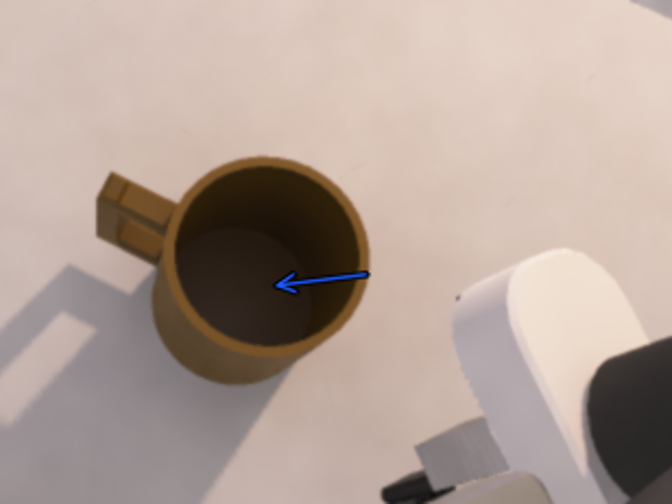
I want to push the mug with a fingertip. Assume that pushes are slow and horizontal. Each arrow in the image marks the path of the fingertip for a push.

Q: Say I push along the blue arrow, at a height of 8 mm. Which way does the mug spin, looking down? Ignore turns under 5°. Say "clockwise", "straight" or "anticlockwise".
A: straight
